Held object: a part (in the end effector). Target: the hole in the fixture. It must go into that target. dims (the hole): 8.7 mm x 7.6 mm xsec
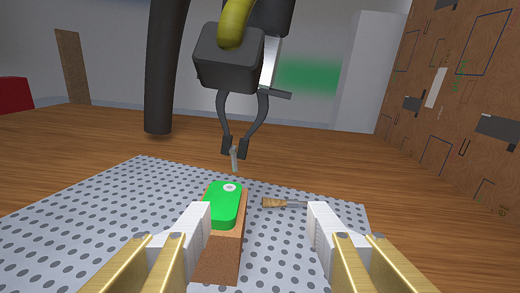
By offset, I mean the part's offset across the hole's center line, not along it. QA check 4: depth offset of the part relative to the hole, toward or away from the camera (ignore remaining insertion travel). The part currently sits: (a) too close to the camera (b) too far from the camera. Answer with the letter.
b

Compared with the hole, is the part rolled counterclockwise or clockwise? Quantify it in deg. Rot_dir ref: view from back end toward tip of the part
Hard to tell from this view: probably between 40.0° clockwise and 30.0° counterclockwise. I'd look again from closer, or from another side.

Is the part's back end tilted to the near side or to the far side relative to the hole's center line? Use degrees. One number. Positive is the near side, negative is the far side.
-1.5

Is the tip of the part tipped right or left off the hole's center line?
Right

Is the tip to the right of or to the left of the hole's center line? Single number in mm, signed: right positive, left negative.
6.5
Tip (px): [235, 171]
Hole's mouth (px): [229, 186]
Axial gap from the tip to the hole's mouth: 16.7 mm
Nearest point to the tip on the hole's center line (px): [230, 175]
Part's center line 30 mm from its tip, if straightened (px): [236, 149]
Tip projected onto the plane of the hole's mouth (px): [234, 182]
